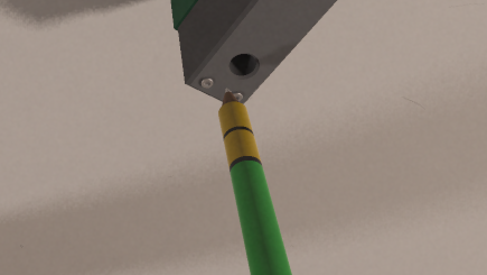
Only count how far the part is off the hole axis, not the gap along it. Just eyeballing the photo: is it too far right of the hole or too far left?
It's too far left.
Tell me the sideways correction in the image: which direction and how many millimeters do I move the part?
Right, 7.0 mm
